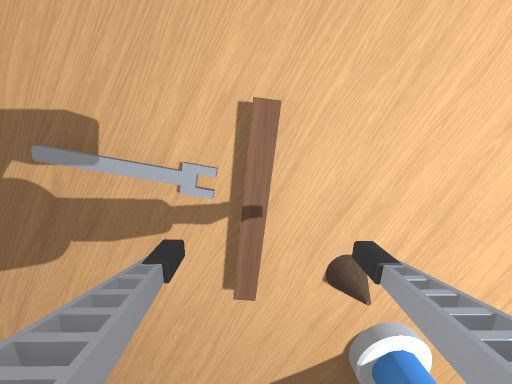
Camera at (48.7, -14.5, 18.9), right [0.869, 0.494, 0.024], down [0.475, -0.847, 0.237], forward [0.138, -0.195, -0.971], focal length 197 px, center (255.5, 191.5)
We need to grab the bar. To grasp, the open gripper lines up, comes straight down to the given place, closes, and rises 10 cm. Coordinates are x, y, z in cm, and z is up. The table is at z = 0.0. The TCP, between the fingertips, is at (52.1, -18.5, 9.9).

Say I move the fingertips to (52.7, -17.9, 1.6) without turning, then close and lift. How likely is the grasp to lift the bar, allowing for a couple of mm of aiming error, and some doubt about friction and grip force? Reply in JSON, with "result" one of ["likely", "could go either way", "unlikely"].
{"result": "could go either way"}

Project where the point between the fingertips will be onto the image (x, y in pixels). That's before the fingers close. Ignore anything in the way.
(270, 199)
